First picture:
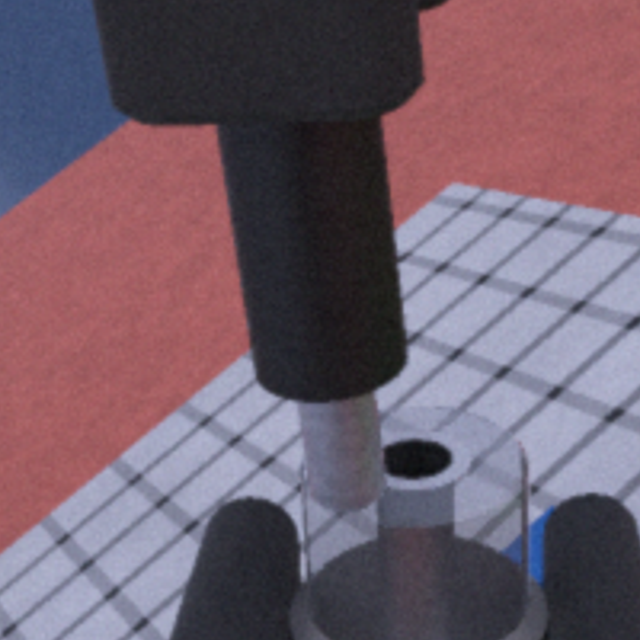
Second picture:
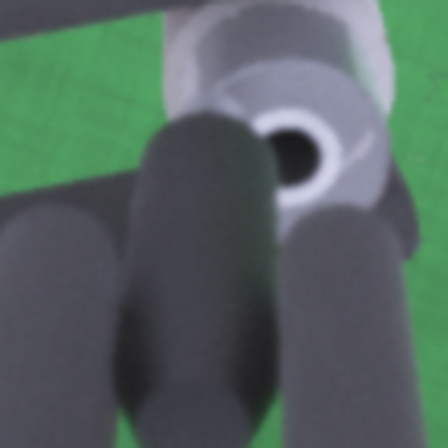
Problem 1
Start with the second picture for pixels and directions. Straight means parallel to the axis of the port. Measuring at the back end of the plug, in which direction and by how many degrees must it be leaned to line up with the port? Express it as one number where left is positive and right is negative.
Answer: -2°

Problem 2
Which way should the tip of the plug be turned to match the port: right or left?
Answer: Left

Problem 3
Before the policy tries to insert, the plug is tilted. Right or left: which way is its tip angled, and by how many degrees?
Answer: Right, 2 degrees

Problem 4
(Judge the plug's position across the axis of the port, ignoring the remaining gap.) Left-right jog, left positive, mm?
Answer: -5.8 mm

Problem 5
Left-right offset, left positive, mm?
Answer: 5.8 mm

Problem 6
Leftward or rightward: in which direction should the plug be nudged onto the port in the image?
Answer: Rightward

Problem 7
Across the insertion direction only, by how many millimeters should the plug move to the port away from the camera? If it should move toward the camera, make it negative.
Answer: +4.1 mm

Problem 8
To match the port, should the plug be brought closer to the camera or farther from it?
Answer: Farther

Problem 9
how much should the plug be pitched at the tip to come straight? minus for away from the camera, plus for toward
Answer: +4°
